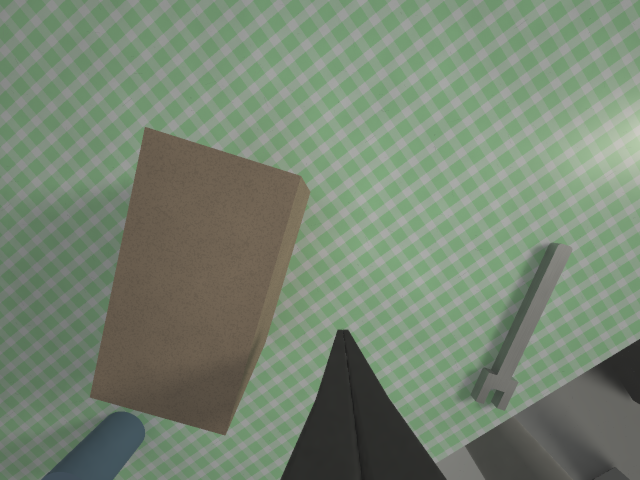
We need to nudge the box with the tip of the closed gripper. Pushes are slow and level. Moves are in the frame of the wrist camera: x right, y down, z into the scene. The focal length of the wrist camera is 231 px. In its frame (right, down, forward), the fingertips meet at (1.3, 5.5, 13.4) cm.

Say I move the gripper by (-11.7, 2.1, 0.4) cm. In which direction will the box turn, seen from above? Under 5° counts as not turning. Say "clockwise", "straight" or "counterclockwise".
clockwise
